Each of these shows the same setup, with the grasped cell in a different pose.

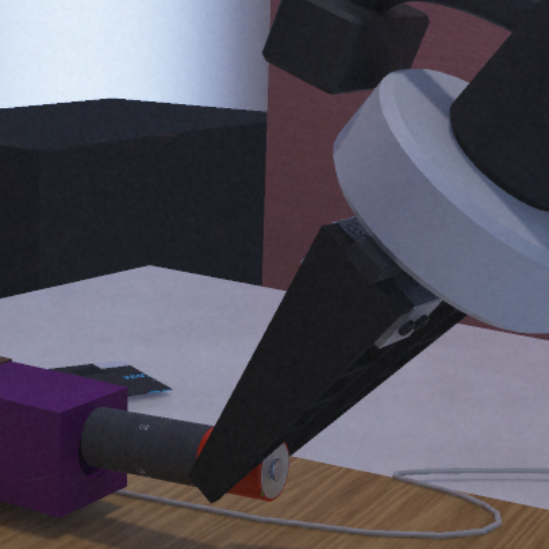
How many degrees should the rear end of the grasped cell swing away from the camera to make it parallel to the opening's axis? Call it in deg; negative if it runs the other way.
-1
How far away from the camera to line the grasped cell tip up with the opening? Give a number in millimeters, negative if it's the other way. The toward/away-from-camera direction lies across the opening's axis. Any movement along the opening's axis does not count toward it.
6.2
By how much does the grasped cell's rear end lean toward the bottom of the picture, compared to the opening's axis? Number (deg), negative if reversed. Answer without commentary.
-3
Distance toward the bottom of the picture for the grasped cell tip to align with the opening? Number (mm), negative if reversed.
2.7
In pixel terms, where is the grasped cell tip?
[97, 436]
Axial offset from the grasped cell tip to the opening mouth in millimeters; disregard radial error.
2.8 mm

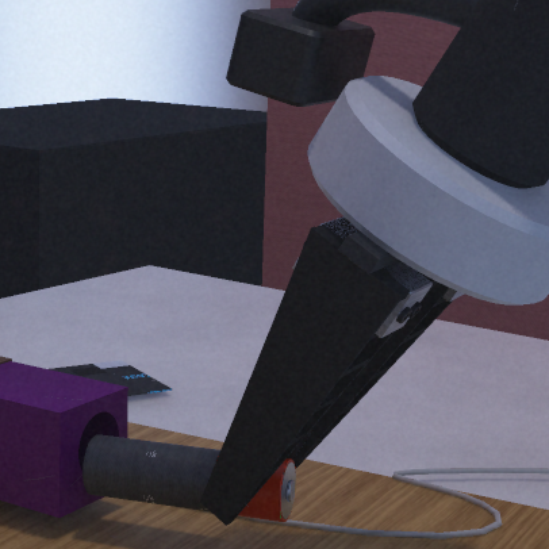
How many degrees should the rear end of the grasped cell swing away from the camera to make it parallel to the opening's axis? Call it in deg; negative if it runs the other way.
-13
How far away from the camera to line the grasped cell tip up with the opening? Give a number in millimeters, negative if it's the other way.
5.1
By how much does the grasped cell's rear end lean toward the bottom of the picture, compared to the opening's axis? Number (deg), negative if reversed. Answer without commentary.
-7
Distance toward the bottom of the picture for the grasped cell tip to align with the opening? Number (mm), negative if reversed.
-7.1
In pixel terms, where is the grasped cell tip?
[93, 464]
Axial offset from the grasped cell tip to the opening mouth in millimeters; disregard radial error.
3.3 mm

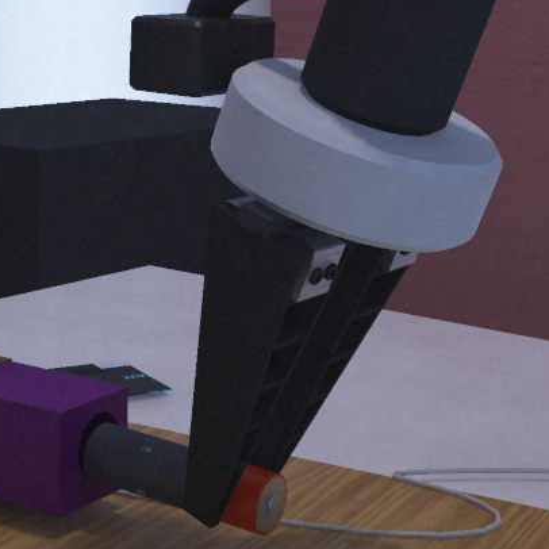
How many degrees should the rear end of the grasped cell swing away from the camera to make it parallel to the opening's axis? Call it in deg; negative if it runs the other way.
-1
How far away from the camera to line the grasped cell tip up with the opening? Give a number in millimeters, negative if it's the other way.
-0.9
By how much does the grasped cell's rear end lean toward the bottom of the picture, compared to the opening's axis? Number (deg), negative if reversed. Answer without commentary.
2
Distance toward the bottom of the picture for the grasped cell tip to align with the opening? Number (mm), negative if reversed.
-1.9
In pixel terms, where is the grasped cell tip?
[100, 450]
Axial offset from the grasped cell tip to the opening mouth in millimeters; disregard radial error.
0.6 mm

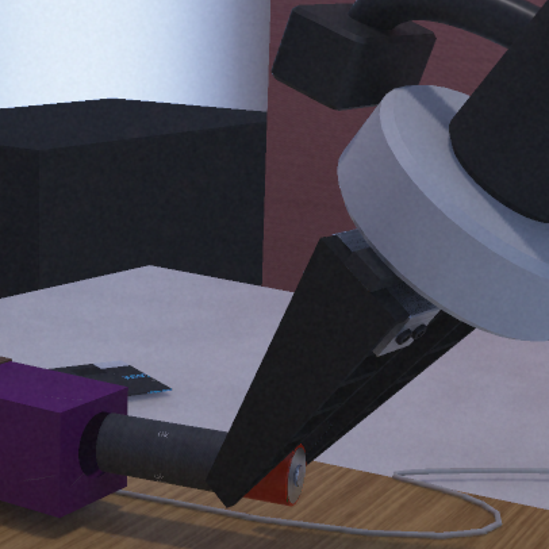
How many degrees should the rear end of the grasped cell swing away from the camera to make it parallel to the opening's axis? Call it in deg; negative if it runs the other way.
-11
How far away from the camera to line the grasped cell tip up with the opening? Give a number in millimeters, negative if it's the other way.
-2.0
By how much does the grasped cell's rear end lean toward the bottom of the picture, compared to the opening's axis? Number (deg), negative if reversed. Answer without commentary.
-4
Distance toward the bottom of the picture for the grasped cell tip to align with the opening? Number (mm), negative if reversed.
1.7
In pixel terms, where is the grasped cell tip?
[107, 442]
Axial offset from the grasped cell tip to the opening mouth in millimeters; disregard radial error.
2.0 mm
